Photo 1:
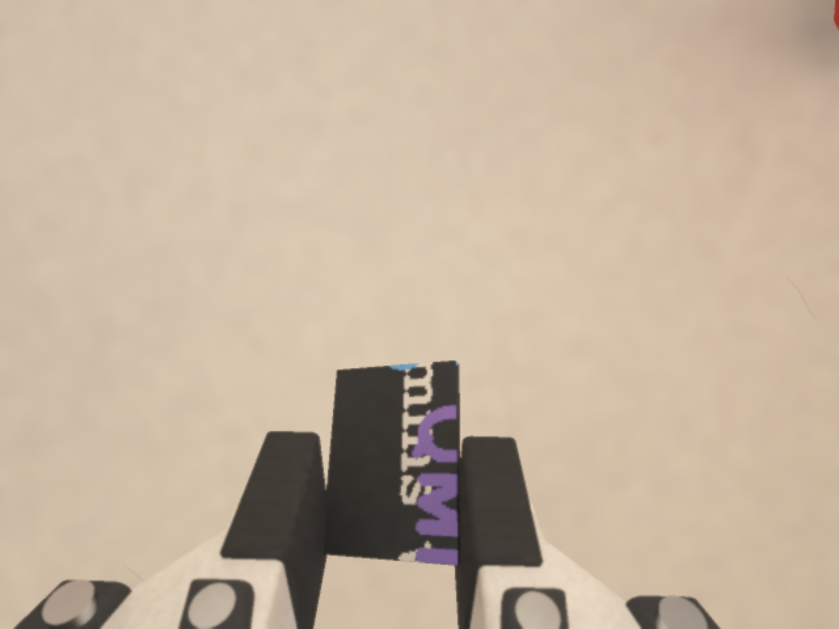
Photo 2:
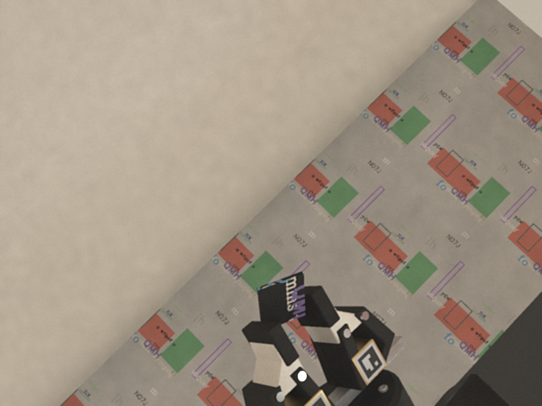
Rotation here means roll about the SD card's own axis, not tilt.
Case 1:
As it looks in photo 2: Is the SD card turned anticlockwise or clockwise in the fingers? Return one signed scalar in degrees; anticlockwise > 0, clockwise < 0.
-22
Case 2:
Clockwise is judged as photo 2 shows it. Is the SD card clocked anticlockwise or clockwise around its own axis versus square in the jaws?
clockwise
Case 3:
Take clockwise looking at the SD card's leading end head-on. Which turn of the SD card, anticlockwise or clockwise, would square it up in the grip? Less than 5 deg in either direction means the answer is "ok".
anticlockwise
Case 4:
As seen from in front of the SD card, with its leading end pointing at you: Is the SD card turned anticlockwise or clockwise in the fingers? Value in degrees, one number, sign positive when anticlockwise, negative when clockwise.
-22
